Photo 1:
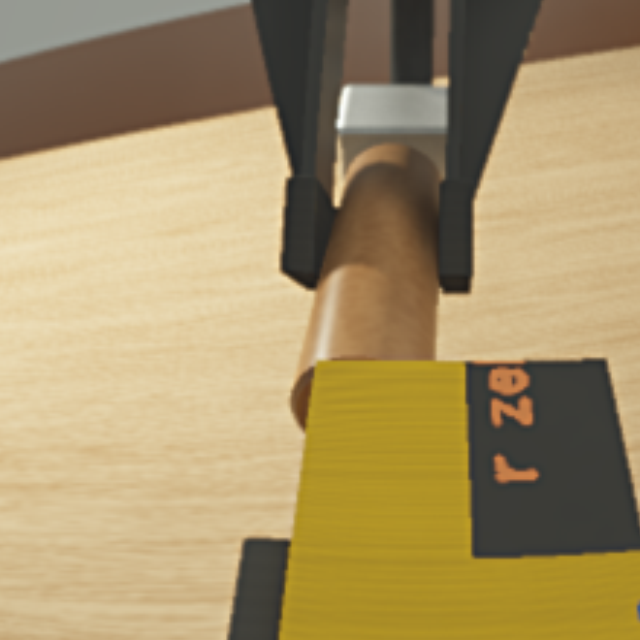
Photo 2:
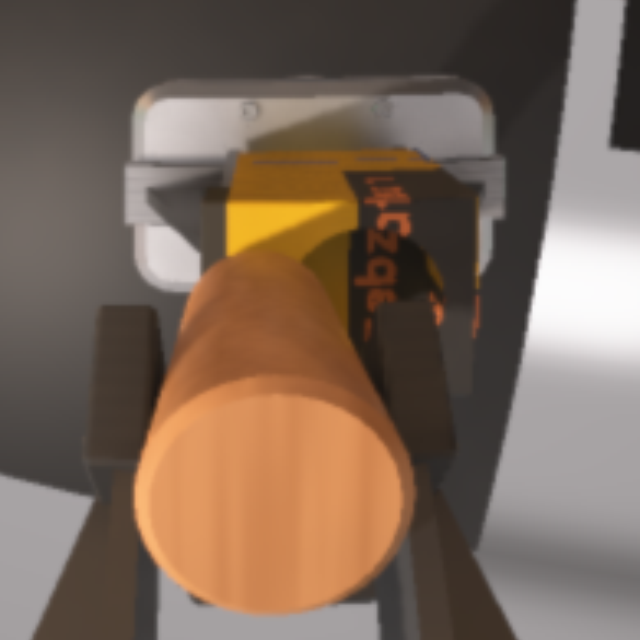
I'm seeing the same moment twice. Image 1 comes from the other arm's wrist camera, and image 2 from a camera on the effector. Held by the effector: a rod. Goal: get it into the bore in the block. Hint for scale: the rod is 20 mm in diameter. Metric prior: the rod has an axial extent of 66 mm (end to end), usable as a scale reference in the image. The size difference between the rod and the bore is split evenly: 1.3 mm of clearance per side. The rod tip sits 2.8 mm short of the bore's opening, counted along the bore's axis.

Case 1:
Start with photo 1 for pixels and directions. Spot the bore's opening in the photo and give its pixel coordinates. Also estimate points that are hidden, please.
(471, 436)

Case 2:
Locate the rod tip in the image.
(360, 416)

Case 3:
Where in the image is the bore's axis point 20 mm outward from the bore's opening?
(467, 334)

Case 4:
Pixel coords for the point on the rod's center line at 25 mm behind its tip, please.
(376, 306)

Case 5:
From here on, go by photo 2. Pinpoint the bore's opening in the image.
(365, 303)

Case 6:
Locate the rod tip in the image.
(258, 318)

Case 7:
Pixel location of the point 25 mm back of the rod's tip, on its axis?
(262, 364)

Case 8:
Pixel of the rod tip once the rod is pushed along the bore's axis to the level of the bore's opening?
(258, 312)

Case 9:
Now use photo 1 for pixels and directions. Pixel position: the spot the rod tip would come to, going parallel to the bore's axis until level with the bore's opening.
(359, 432)

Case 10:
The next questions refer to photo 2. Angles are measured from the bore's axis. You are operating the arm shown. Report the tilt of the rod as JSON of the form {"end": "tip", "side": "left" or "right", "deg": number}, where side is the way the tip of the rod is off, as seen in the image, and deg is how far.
{"end": "tip", "side": "left", "deg": 2}

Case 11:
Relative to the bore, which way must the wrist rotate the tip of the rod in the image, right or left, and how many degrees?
Right, 2 degrees

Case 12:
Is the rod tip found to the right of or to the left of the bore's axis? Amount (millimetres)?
15.1 mm left

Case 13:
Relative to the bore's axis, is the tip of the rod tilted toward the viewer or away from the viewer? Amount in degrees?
5° away

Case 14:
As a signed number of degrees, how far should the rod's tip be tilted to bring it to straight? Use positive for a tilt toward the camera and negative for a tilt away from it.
+5°
